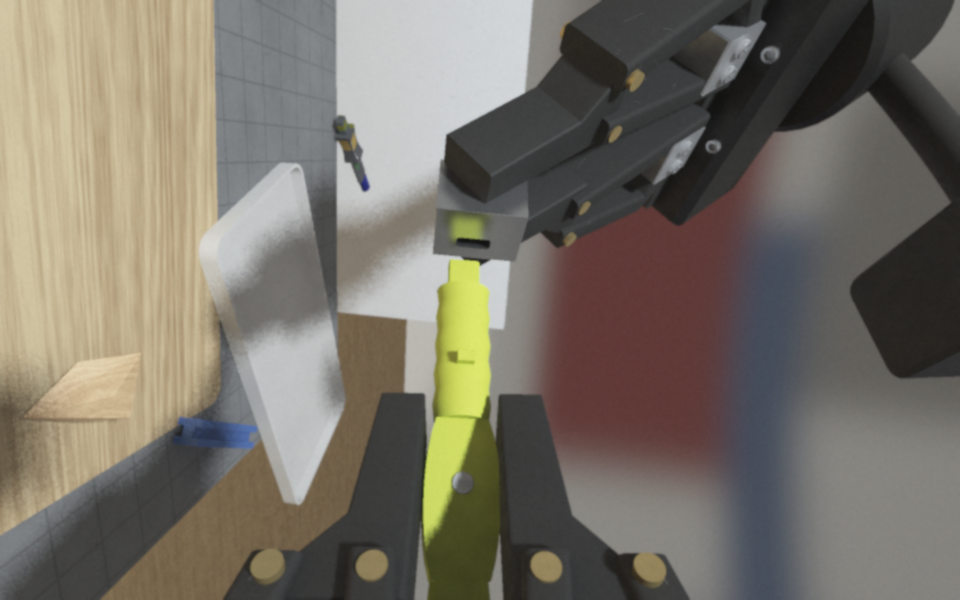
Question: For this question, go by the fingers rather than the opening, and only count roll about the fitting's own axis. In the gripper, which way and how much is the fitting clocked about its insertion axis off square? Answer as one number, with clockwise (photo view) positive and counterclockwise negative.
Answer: 7°
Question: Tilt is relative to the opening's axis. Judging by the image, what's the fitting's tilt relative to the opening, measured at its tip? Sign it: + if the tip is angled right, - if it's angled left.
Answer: -2°
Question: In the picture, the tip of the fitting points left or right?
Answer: left
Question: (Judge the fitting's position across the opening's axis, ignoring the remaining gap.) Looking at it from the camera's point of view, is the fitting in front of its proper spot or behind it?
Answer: behind
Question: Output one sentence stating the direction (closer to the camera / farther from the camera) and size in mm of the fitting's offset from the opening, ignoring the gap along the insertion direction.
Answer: The fitting is 4.3 mm farther from the camera.
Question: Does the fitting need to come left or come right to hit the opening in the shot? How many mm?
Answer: Right, 2.1 mm
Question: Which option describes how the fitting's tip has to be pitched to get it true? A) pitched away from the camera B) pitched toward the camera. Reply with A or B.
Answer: A
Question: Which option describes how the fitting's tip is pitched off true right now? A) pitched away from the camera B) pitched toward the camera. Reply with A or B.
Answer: B
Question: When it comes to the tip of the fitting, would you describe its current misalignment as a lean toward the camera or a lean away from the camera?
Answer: Toward
